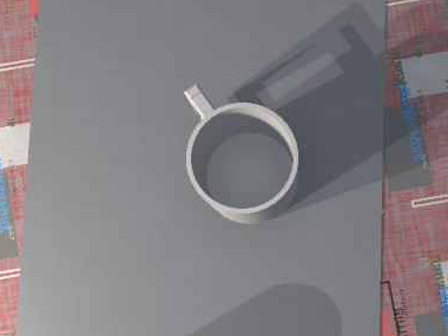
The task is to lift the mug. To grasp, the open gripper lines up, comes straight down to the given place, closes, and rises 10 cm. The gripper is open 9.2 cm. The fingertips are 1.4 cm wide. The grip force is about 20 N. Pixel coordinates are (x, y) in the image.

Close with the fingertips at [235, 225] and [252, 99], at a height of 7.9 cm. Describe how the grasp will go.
It's held firmly, and lifts cleanly.
